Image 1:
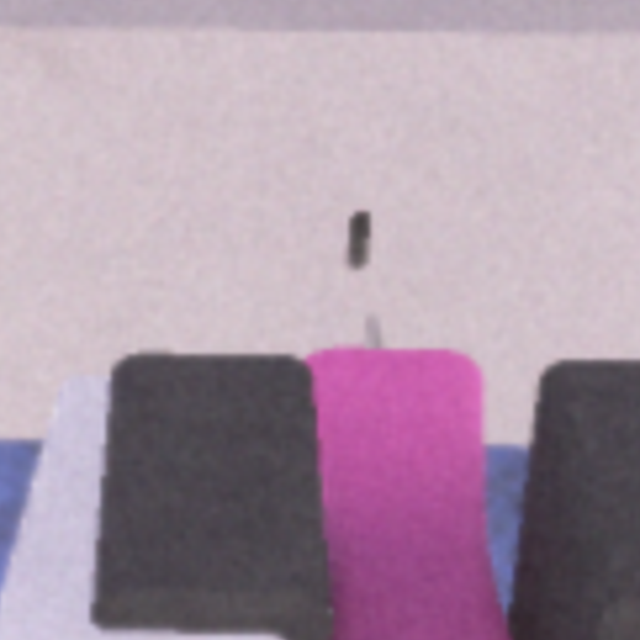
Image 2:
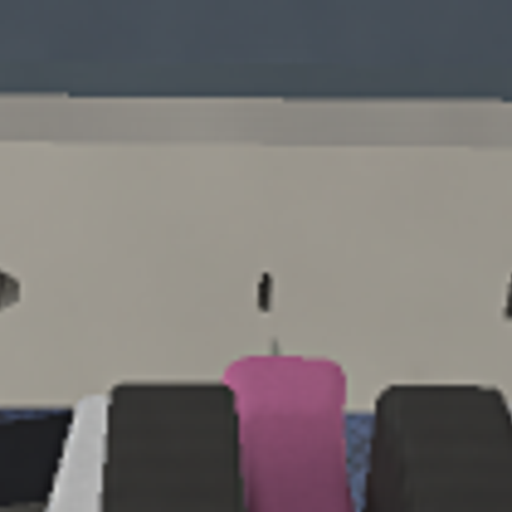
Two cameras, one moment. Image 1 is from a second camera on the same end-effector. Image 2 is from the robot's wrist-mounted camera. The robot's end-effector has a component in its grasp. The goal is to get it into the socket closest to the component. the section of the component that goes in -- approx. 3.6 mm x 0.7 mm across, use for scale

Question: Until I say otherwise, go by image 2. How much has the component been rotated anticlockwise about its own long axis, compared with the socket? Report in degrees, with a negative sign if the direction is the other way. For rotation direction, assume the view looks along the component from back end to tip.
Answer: 0
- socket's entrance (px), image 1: (358, 241)
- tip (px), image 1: (371, 340)
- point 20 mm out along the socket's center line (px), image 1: (384, 447)
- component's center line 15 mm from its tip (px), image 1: (393, 517)
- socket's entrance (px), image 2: (265, 293)
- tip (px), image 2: (273, 354)
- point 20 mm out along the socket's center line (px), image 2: (282, 420)
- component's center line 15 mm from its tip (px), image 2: (288, 463)
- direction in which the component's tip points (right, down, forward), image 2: [0.01, -0.53, 0.85]
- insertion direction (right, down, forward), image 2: [0.01, -0.53, 0.85]
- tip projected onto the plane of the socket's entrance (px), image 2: (265, 293)
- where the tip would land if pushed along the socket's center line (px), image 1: (358, 241)
